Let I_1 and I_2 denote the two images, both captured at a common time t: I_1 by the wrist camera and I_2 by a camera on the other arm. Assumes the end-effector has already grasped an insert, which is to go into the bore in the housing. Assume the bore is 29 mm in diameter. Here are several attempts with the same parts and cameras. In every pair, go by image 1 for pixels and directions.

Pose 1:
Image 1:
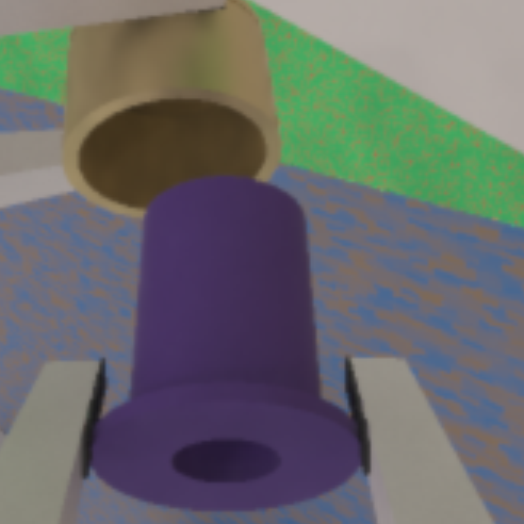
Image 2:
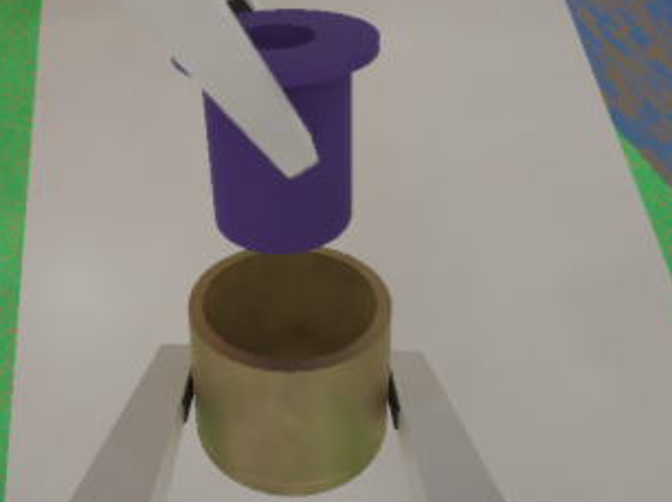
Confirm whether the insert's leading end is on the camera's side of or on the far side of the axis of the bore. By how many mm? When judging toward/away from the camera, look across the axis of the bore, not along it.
Camera's side, 0.1 mm
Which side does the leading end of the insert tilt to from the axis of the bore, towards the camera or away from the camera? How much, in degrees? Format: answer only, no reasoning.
Away, 2.2°
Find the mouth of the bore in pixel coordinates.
(173, 158)

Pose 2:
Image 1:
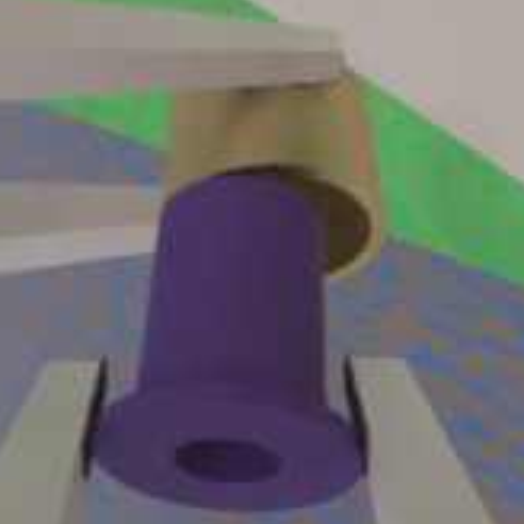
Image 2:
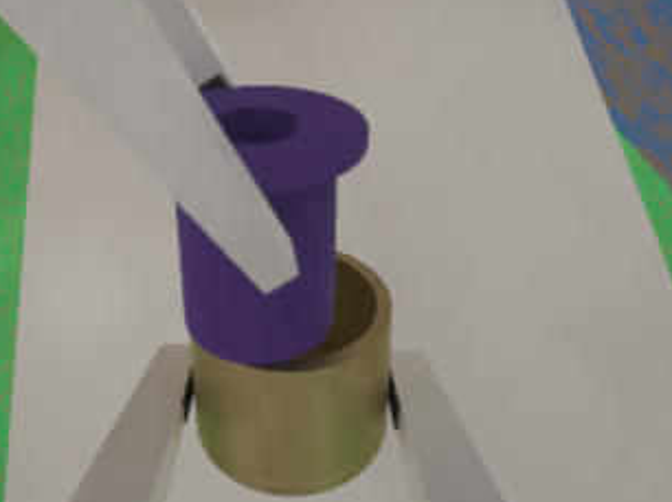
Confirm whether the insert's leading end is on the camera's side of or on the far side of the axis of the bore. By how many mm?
Camera's side, 5.5 mm
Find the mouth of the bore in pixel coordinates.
(274, 233)

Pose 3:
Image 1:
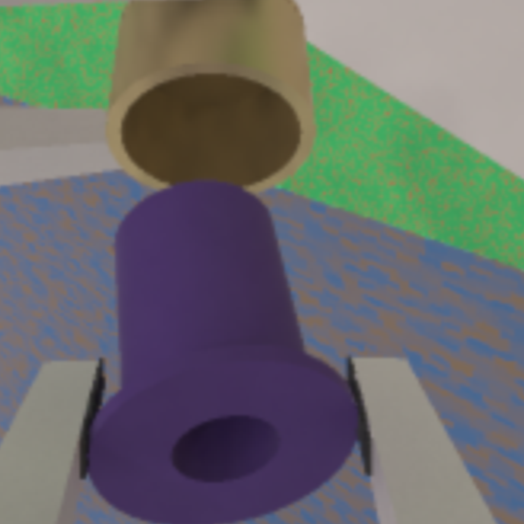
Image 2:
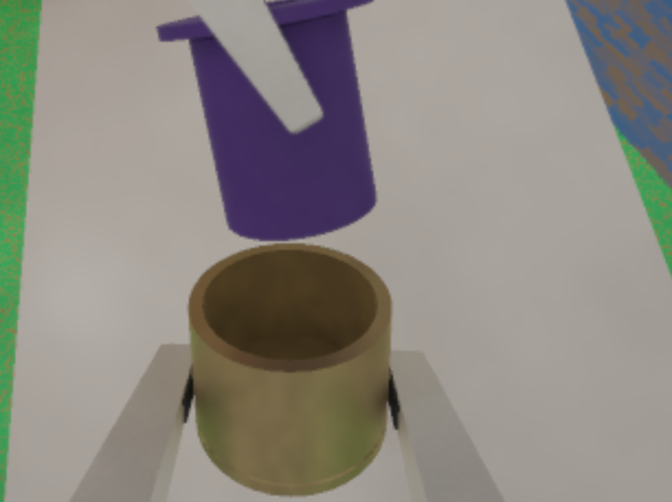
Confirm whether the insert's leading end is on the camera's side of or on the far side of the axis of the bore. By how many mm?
Far side, 1.8 mm
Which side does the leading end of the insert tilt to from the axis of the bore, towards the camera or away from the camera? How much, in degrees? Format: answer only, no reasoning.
Away, 9.1°
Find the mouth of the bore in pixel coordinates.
(211, 136)

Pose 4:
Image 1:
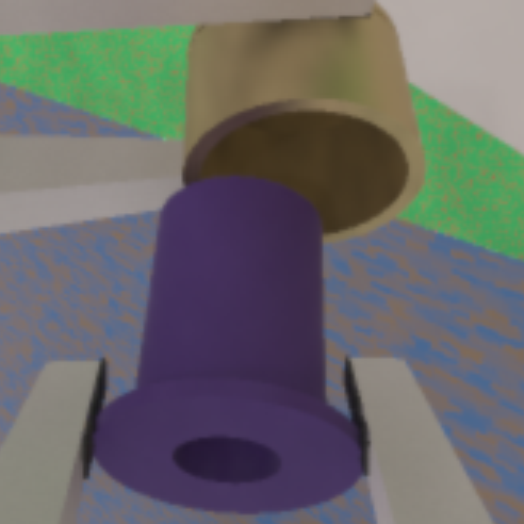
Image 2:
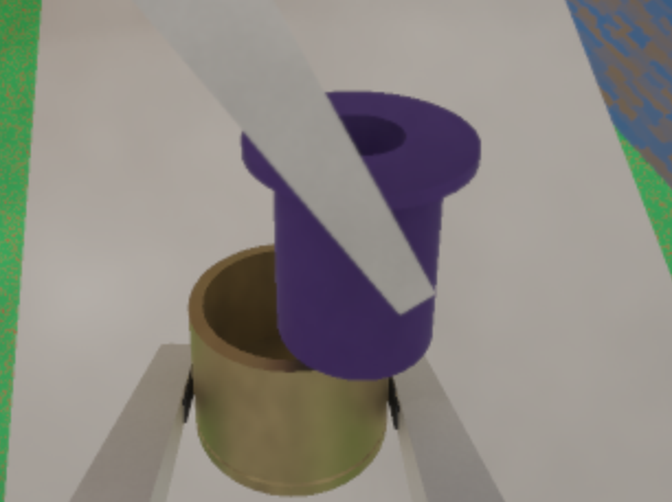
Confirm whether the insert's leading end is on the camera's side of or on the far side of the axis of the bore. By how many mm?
Far side, 8.4 mm
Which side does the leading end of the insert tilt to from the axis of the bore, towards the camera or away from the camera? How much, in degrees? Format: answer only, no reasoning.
Away, 1.3°
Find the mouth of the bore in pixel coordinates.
(303, 178)

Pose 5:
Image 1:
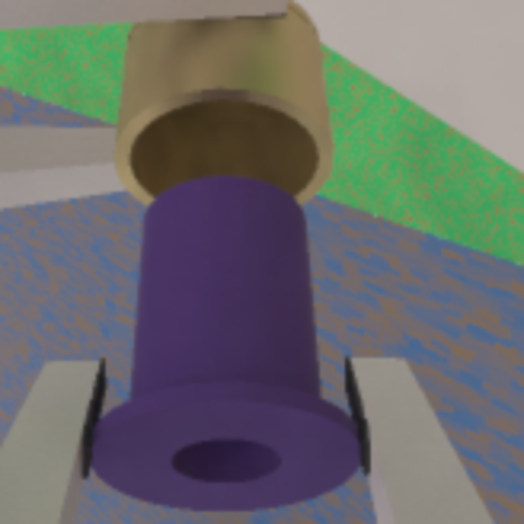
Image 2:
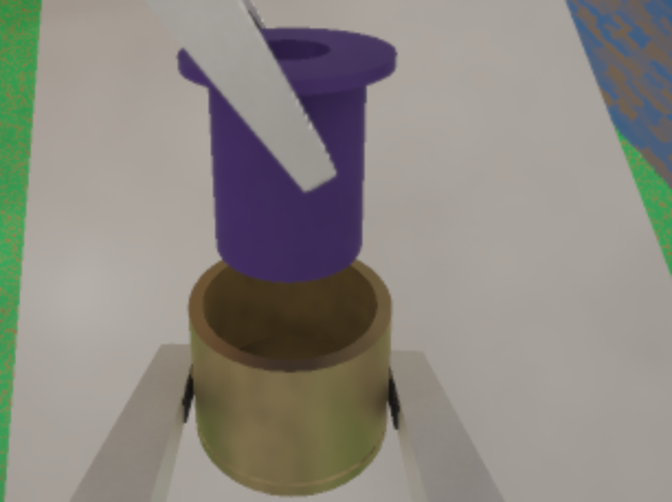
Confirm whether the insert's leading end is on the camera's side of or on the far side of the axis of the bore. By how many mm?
0.0 mm
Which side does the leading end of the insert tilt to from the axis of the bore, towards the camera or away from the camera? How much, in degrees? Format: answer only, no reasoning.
0.0°
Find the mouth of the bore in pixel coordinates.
(224, 162)
